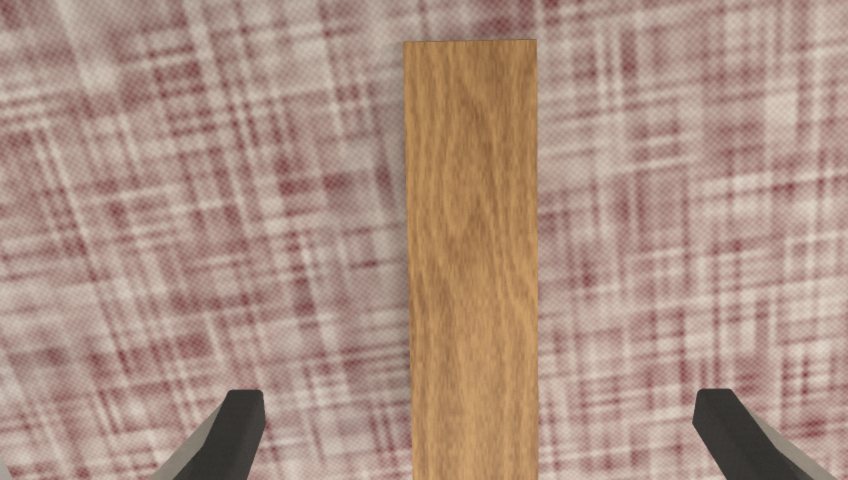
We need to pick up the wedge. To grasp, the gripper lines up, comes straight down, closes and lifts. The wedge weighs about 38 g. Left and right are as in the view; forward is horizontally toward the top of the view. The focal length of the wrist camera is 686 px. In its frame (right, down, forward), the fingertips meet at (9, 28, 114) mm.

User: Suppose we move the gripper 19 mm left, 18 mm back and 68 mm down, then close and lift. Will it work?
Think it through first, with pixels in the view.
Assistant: Open fingertips: (253, 317) and (518, 317)
Their height above the table: 11 mm
Way in: a finger hits the wedge at (537, 347).
Answer: No

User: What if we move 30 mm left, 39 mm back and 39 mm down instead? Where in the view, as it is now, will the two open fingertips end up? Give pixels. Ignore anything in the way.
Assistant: (188, 453) and (486, 452)

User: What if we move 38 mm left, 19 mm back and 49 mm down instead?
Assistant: (158, 357) and (452, 357)

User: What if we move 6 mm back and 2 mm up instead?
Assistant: (265, 442) and (692, 441)

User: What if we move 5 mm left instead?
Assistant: (232, 407) and (661, 406)

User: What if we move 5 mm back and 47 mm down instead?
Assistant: (309, 306) and (615, 306)
